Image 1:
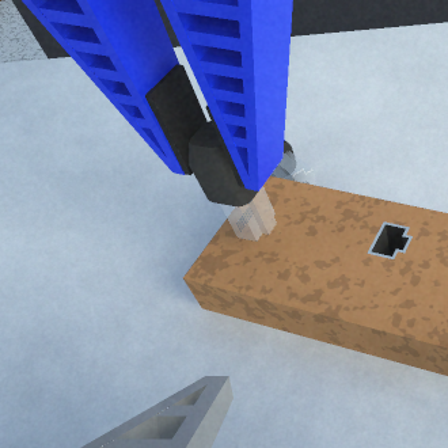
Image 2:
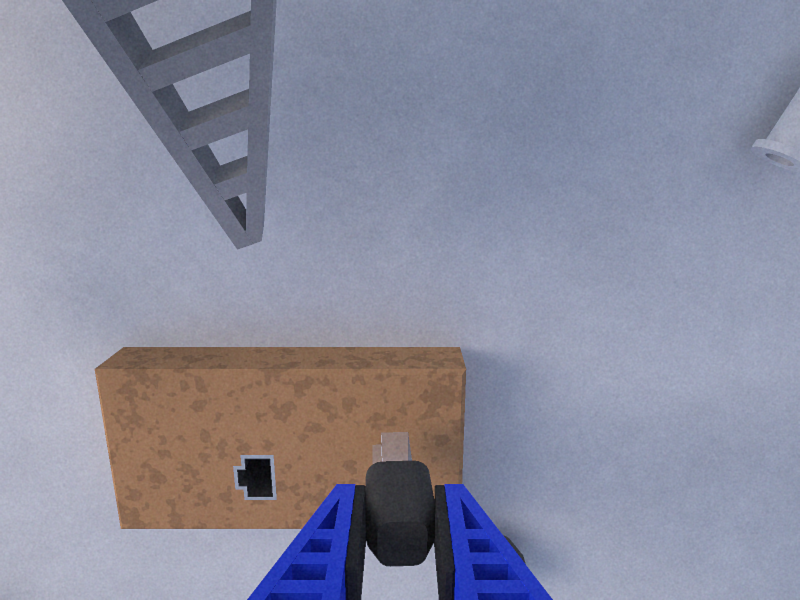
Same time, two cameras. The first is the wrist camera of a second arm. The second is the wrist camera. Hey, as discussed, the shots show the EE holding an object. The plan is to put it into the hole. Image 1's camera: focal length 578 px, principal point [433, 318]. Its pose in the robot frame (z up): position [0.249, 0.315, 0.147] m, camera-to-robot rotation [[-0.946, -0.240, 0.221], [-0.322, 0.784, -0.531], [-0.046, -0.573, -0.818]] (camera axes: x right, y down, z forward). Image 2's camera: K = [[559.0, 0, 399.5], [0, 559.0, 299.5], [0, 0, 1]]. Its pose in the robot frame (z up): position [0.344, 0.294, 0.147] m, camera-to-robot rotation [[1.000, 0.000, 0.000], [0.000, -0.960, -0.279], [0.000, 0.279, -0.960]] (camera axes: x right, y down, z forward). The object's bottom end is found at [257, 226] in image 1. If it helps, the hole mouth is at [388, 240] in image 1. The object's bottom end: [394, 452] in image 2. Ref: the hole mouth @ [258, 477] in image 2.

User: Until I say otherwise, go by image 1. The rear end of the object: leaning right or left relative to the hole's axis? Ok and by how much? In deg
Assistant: 3° left
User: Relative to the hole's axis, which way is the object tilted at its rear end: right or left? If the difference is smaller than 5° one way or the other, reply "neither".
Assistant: neither
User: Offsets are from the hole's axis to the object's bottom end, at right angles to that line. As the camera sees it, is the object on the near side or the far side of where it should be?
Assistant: the far side
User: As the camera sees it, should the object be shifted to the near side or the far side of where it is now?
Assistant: the near side
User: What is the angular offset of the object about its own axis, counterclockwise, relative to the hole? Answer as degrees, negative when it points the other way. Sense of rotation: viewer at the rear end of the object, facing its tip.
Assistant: 0
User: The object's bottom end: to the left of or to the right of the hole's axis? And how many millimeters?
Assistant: 37 mm left
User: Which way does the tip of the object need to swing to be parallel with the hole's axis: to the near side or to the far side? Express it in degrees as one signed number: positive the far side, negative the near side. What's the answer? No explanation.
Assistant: +2
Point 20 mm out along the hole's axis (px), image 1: [380, 190]
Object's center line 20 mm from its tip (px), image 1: [231, 173]
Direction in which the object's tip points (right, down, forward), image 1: [0.10, 0.58, 0.81]
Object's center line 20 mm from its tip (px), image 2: [398, 503]
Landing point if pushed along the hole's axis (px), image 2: [394, 436]
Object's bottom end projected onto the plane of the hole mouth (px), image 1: [264, 244]
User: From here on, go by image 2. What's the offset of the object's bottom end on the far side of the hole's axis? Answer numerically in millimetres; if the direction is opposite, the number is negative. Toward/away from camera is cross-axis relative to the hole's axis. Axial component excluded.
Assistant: -20
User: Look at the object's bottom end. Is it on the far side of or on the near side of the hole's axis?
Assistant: Near side
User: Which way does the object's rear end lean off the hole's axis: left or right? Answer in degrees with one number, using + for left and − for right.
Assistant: -3
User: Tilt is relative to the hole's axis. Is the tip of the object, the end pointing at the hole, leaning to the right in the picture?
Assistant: No
